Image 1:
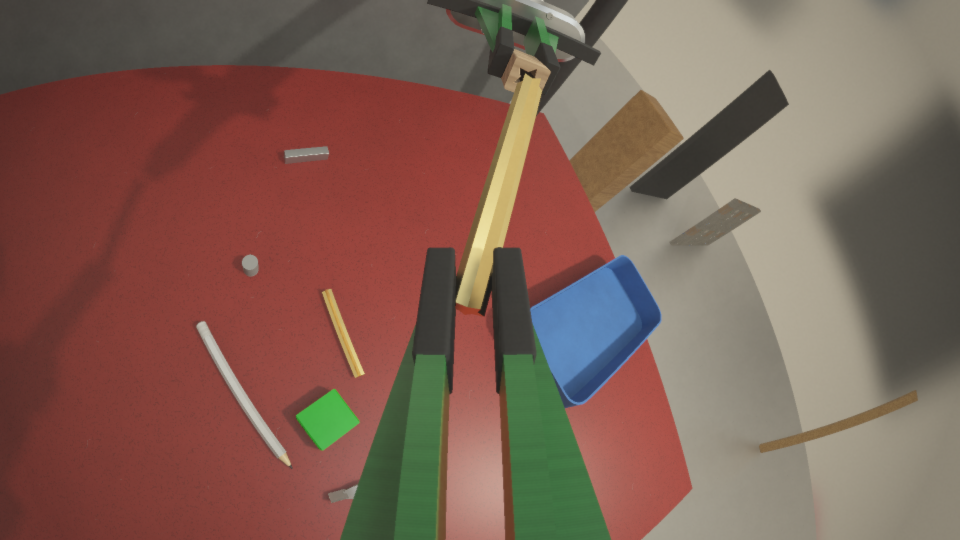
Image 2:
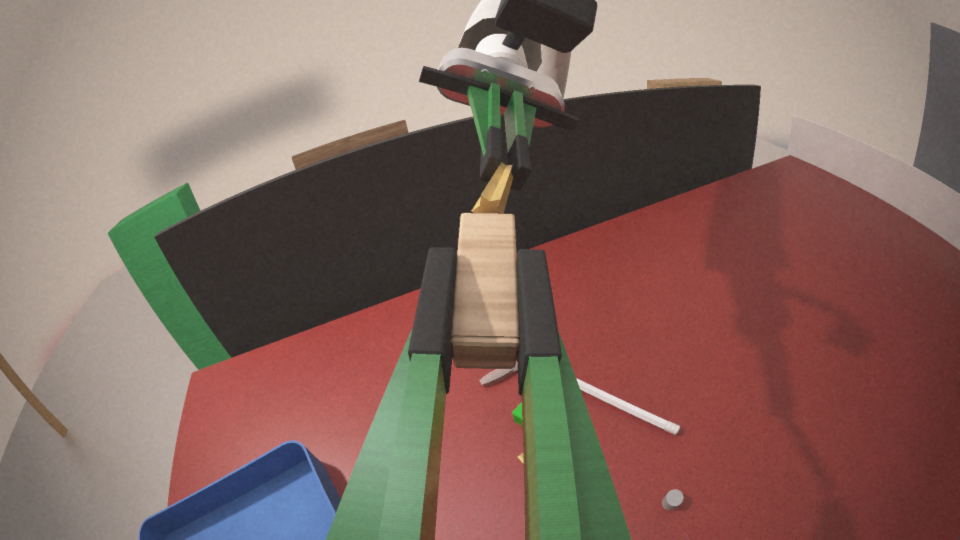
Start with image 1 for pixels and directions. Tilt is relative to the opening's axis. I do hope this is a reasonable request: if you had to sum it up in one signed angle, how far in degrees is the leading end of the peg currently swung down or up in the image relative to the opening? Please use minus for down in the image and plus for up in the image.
+25°

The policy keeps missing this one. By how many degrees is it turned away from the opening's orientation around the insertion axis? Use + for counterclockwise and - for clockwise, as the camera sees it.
-9°

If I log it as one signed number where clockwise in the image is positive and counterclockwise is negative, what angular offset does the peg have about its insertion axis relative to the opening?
9°

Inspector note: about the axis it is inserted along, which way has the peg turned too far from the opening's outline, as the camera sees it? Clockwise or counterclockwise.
clockwise

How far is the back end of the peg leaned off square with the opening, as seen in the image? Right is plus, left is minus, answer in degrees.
-15°
